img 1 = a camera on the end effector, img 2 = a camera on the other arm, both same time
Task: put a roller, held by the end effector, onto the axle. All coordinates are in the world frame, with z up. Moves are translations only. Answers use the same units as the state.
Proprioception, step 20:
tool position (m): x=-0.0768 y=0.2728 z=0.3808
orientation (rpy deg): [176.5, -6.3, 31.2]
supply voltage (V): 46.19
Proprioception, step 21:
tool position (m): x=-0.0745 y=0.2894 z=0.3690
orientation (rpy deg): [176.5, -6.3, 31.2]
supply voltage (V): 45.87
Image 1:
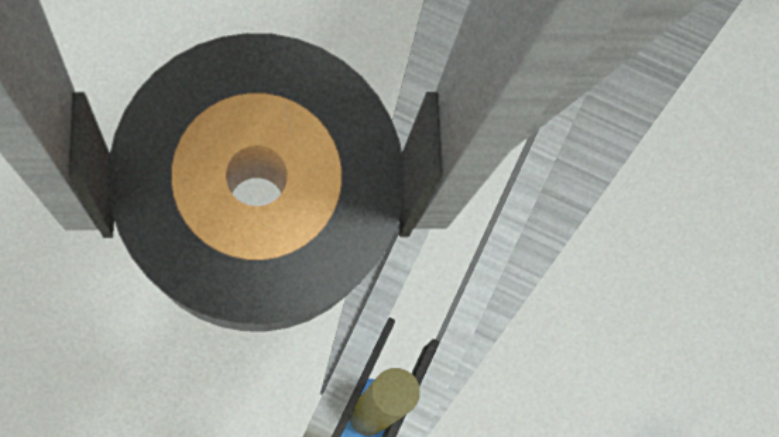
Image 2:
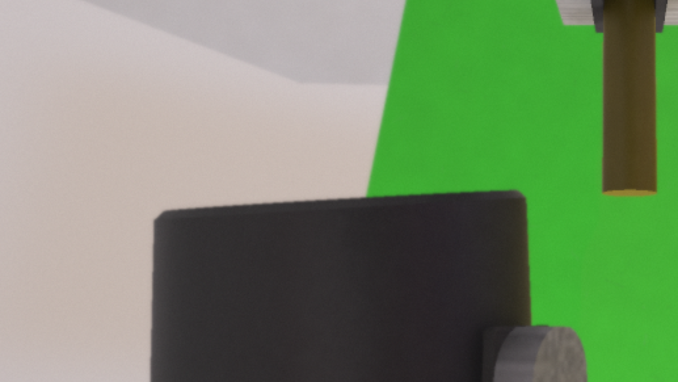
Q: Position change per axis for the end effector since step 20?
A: x=0.0023 y=0.0166 z=-0.0118
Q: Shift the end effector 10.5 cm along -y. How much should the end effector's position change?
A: x=0.0000 y=-0.1050 z=0.0000
